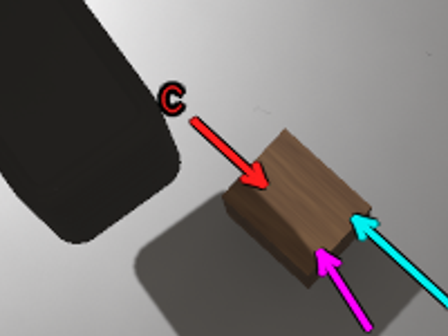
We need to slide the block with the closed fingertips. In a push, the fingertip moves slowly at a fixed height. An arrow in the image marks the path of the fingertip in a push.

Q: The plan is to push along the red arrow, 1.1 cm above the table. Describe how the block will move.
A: It slides along with almost no turn.
